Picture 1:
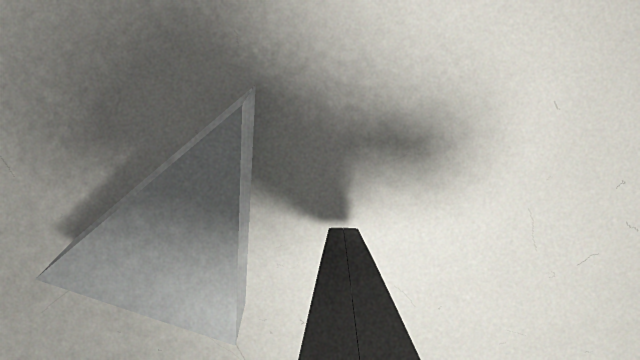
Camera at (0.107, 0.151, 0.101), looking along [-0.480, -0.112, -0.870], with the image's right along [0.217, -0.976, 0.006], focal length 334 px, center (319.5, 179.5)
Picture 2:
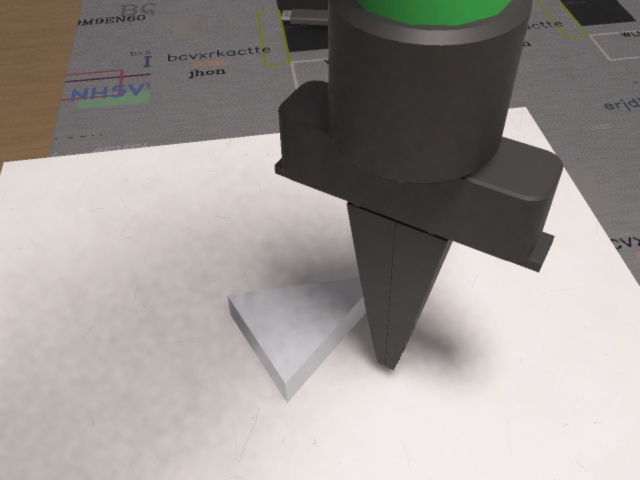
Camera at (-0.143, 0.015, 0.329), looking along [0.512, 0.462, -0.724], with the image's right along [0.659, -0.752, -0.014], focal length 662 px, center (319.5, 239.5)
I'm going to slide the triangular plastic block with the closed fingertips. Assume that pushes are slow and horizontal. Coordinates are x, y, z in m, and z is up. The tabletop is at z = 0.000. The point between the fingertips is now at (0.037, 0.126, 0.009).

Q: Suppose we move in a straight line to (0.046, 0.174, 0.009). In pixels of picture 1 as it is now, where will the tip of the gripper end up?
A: (206, 186)

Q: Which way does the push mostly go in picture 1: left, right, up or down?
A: left

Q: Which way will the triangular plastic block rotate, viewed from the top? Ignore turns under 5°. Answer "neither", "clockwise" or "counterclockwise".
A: counterclockwise

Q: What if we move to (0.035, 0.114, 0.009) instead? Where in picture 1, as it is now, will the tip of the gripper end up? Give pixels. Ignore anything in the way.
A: (375, 244)

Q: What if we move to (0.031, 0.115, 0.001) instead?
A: (366, 237)
